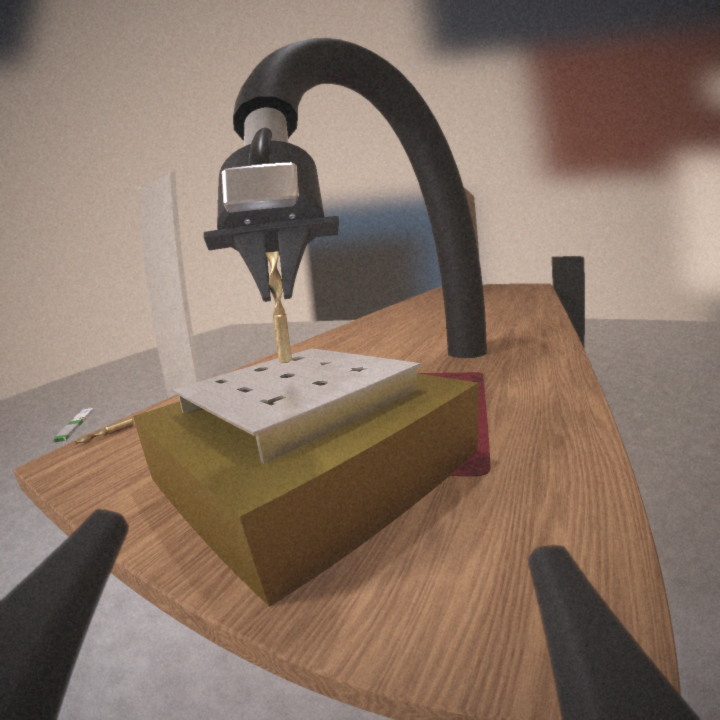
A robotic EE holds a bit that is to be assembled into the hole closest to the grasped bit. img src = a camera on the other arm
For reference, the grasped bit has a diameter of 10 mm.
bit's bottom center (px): [285, 361]
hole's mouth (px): [287, 375]
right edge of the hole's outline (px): [295, 374]
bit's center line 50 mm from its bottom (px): [277, 295]
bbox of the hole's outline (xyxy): [279, 373, 295, 378]
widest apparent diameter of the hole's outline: 16 px
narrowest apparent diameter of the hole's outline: 4 px
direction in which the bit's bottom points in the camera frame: [0.07, 0.94, 0.33]
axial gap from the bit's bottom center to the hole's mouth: 11 mm
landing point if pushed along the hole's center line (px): [287, 375]
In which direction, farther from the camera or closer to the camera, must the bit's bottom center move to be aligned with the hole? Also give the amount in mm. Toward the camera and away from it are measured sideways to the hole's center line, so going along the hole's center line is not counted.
Unclear from this view: probably between 10 mm closer and 3 mm farther. I'd look again from closer, or from another side.
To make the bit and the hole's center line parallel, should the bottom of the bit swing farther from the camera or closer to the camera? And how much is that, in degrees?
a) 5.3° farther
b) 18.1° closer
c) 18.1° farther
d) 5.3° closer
d
